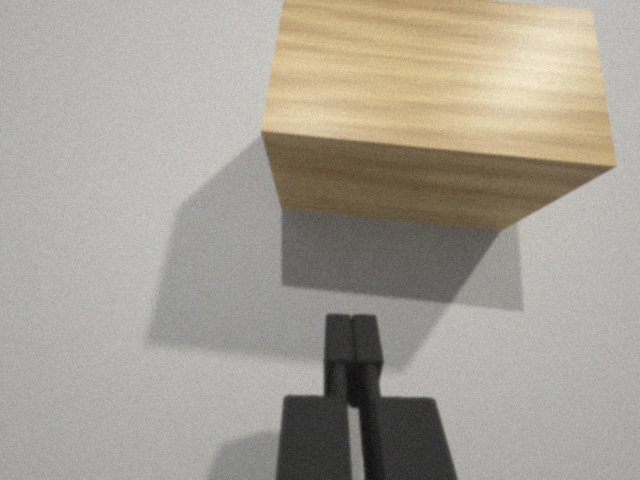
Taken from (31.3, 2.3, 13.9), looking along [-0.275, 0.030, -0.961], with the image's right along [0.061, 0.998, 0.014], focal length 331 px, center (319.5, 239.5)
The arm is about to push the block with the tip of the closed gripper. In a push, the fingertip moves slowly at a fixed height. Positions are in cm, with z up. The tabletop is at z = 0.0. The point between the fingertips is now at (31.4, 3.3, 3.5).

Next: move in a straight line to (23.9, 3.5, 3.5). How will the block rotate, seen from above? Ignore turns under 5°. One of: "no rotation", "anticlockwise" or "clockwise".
clockwise

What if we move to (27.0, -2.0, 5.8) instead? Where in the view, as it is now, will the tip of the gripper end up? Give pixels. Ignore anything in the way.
(145, 179)

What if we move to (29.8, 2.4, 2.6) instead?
(316, 290)
